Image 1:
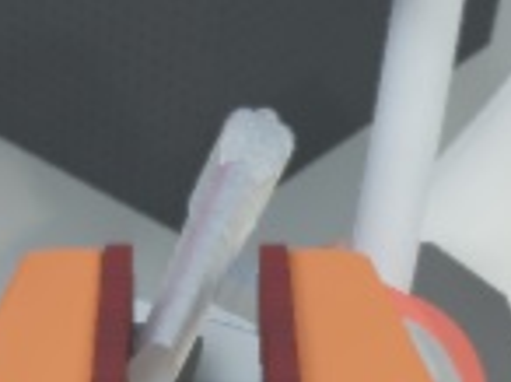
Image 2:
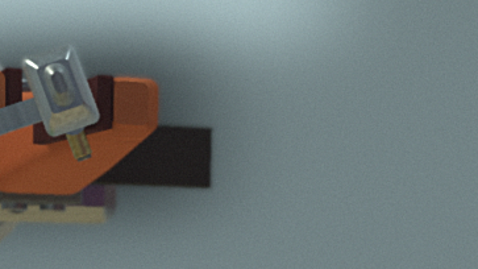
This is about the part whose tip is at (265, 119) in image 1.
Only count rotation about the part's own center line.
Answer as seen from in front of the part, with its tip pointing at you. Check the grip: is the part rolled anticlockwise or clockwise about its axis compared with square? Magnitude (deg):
Anticlockwise, 22°
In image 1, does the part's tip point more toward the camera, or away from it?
Away
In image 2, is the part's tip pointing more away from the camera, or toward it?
Toward
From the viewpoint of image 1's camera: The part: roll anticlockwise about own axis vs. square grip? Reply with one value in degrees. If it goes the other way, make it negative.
-22
